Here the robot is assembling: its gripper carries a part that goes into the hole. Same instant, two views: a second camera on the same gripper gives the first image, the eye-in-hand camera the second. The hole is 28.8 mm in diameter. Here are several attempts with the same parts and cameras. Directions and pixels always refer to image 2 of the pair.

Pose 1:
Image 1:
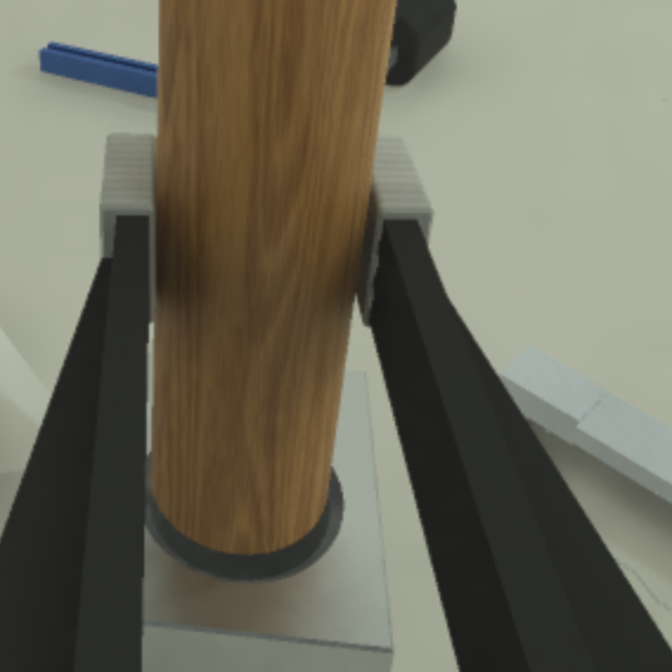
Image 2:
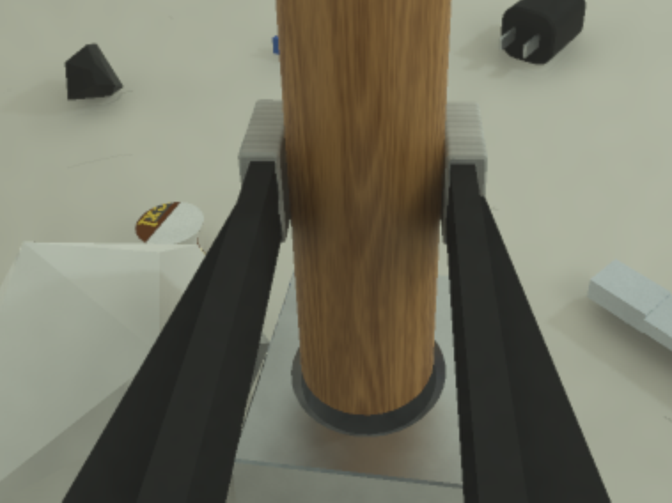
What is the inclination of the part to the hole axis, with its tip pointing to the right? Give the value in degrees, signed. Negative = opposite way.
0

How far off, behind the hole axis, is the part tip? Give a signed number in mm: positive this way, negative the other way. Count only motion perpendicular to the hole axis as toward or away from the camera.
+0.2

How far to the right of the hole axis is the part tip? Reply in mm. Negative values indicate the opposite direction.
-0.3
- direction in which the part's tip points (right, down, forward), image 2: [-0.01, 0.87, 0.49]

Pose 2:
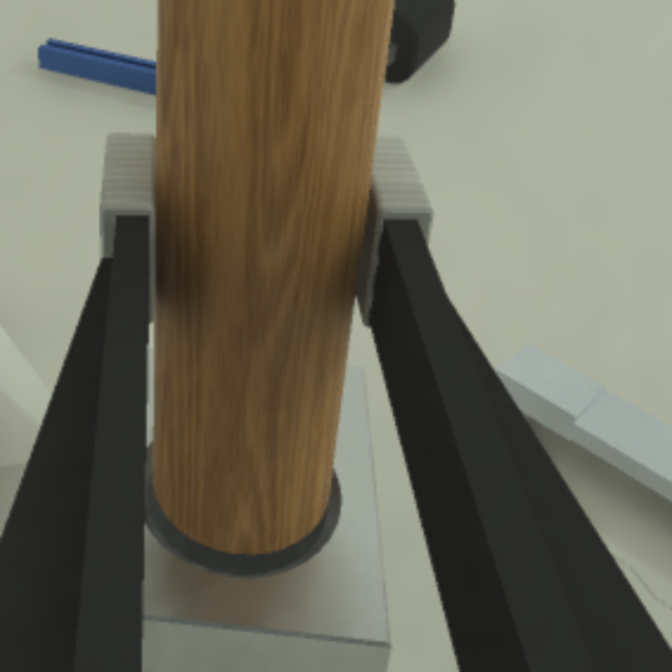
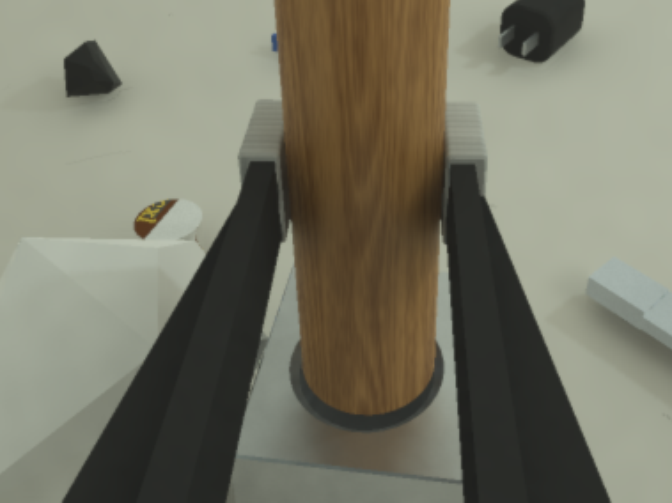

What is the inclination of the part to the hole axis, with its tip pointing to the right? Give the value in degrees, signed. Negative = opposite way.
0

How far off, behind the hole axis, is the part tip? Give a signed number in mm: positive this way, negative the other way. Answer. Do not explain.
-0.2

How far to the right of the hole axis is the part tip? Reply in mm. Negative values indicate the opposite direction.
+0.4
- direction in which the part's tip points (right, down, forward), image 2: [0.00, 0.87, 0.49]

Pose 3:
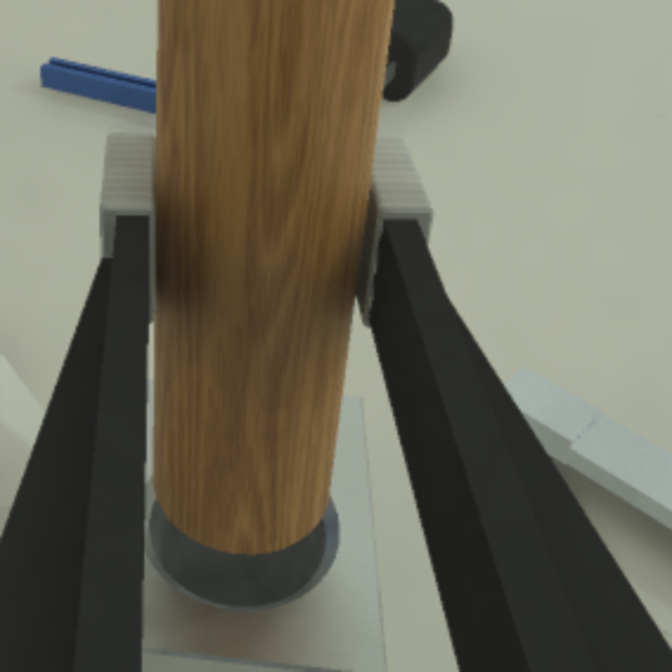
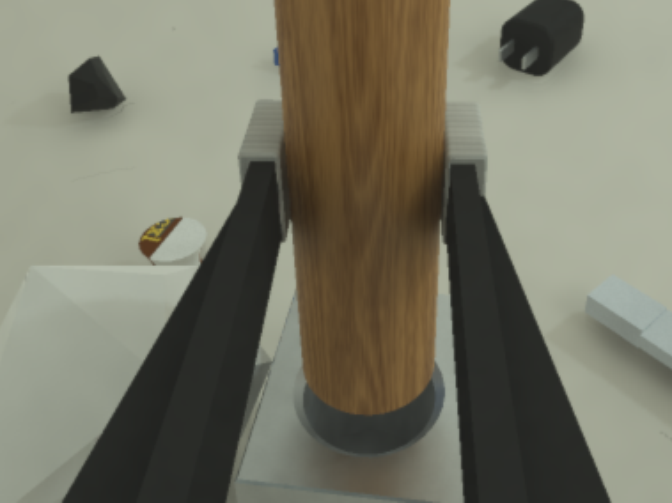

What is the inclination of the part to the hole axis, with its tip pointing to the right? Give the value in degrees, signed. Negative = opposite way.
0

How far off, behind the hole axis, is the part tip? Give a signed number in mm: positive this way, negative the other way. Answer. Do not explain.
0.0

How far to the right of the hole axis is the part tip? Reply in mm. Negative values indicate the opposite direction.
0.0
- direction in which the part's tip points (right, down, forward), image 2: [0.00, 0.87, 0.49]

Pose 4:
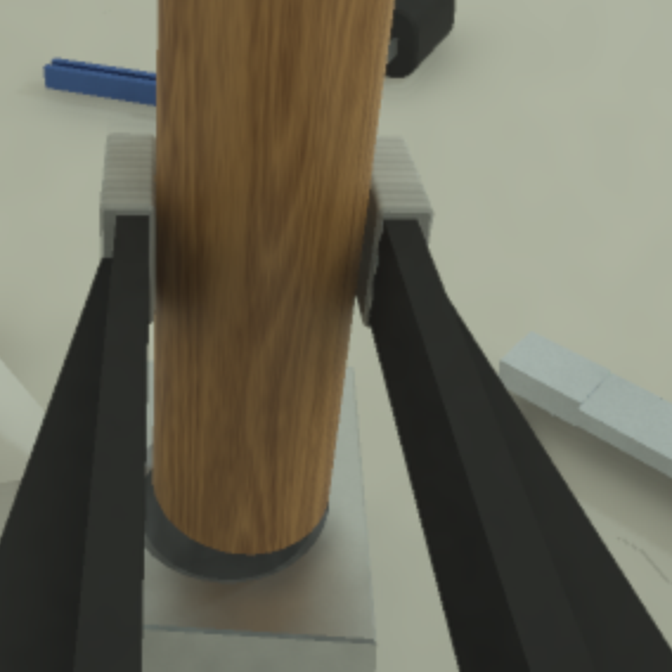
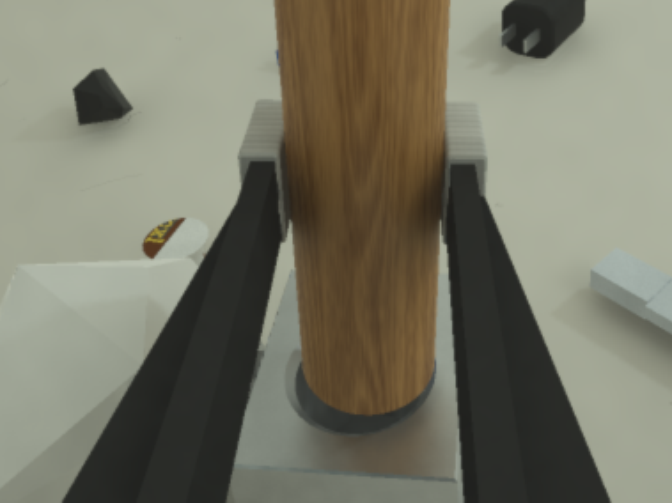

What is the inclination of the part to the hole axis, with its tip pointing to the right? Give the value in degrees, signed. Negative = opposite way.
-4

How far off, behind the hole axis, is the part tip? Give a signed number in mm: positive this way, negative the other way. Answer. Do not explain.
-1.9

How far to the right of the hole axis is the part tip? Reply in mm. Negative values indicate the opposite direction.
+1.9
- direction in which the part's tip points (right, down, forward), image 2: [0.00, 0.87, 0.49]
